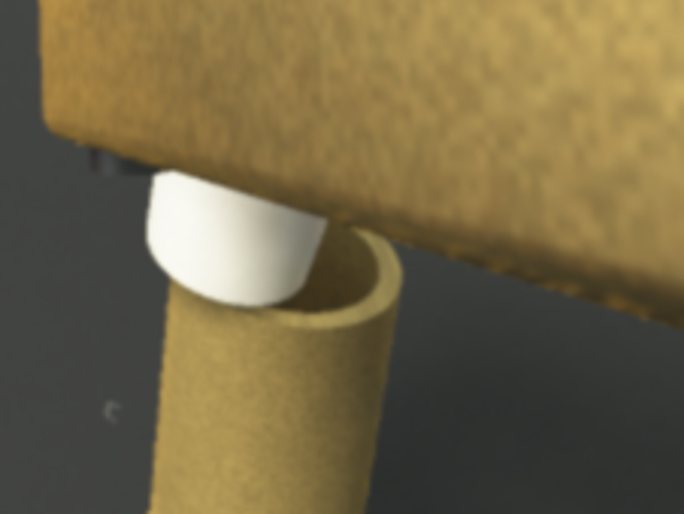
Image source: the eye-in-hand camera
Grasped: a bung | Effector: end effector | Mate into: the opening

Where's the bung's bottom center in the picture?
x=226, y=246
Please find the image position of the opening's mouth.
x=285, y=253
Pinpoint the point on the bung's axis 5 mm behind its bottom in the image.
x=236, y=208
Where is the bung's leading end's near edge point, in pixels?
x=218, y=299
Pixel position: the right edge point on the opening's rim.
x=380, y=271
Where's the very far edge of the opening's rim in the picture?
x=289, y=202
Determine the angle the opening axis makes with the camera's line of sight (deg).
54°
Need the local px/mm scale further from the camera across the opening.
5.8
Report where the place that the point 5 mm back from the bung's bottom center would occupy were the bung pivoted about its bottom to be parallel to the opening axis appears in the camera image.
x=231, y=205
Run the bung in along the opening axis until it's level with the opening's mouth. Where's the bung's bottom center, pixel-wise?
x=224, y=273
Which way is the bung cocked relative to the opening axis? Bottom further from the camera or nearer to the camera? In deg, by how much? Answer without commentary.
further, 3°
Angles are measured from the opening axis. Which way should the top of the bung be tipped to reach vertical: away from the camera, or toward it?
away
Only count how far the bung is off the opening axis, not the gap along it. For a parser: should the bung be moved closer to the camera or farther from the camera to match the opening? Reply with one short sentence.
It should be moved farther from the camera.
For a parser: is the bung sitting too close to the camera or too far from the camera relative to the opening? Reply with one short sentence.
It is too close to the camera.
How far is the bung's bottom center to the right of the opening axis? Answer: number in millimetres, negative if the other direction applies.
-5.8
